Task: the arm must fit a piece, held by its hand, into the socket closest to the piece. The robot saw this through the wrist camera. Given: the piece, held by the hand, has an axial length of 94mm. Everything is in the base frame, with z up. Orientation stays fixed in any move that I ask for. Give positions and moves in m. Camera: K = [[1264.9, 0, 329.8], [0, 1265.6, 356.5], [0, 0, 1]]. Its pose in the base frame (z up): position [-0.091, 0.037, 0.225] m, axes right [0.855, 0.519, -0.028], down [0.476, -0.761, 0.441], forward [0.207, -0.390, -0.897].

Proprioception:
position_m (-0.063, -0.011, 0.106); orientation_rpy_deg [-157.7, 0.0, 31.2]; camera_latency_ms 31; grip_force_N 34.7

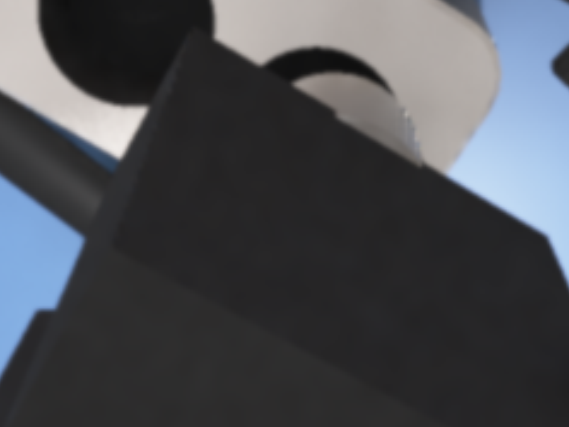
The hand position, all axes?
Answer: (-0.063, -0.011, 0.106)

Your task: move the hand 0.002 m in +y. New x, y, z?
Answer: (-0.063, -0.009, 0.106)

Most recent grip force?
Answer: 34.7 N

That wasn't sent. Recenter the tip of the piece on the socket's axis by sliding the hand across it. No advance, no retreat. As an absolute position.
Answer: (-0.066, -0.011, 0.106)
